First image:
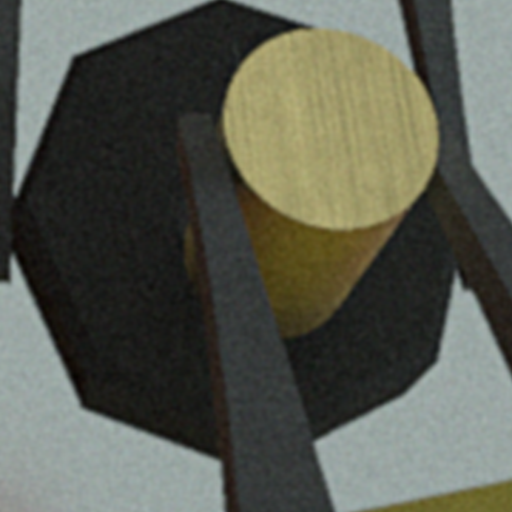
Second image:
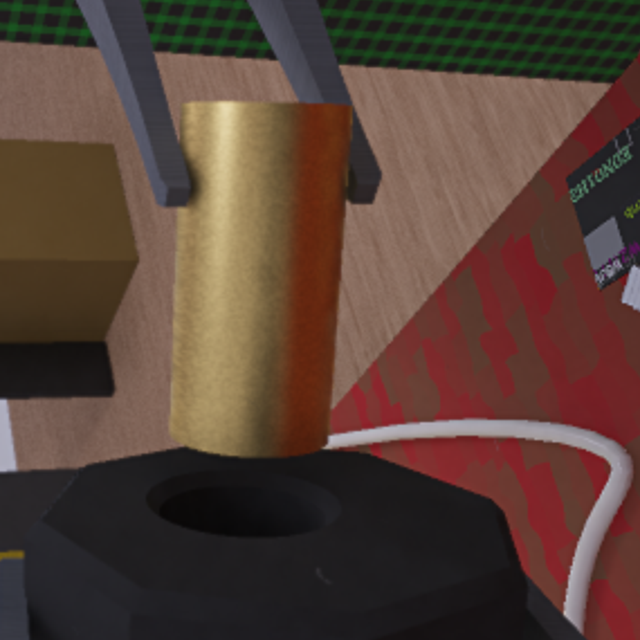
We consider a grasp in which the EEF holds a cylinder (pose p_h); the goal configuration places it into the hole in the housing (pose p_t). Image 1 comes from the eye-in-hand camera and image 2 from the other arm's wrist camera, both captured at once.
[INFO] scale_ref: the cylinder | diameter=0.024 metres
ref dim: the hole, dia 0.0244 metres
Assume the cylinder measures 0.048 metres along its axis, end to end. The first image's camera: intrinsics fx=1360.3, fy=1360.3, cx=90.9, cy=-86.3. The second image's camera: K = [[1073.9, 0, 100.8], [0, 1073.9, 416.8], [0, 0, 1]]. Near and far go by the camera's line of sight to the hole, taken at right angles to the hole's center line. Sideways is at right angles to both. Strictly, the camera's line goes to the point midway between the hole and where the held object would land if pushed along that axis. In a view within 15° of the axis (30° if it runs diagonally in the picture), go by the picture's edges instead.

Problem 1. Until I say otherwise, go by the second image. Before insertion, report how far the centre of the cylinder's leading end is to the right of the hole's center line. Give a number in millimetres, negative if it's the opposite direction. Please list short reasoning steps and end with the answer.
Tip at [248, 435], hole at [242, 500]
Gap along the axis ≈ 7.6 mm
Pushed straight in, it lands at [246, 482]
Its miss has a component of 2.9 px to the right
Scale that way ≈ 6.73 px/mm
Offset = 2.9 / 6.73 = 0.4 mm
Final answer: 0.4
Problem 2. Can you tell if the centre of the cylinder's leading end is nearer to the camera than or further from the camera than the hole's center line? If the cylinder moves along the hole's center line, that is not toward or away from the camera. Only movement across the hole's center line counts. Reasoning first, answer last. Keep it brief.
The second image: tip at [248, 435], hole at [242, 500]
The first image: tip at [267, 253], hole at [272, 218]
Let g be the gap along the axis, d the offset away from the second image's camera, and s the offset to the right in the second image
s ≈ 0.4 mm
In the second image it looks 10.0 mm out along the axis: 0.94 g + 0.34 d = 10.0
In the first image it looks -4.6 mm out along the axis: 0.38 g - 0.9 d - 0.22 s = -4.6
Solving: g = 7.7 mm, d = 8.2 mm
Final answer: further
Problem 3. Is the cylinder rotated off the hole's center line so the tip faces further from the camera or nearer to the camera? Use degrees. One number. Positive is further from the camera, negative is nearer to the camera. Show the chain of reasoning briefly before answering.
If it were straight, the cylinder would be seen about 73° from end-on
It's seen about 75° from end-on
Its back end leans 75 - 73 = 2° further from the camera, so its tip points nearer to the camera
Final answer: -2
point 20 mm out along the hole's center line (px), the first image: [295, 167]
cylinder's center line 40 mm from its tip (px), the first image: [318, 150]
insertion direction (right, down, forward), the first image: [-0.05, 0.54, 0.84]
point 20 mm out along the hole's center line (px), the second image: [248, 367]
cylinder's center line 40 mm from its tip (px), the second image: [262, 164]
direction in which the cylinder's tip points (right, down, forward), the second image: [-0.02, 0.97, 0.25]
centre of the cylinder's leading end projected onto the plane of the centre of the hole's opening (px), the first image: [259, 270]
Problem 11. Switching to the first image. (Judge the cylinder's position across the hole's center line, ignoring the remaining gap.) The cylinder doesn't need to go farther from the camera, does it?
Yes, it does.
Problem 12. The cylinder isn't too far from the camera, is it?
No, it isn't.
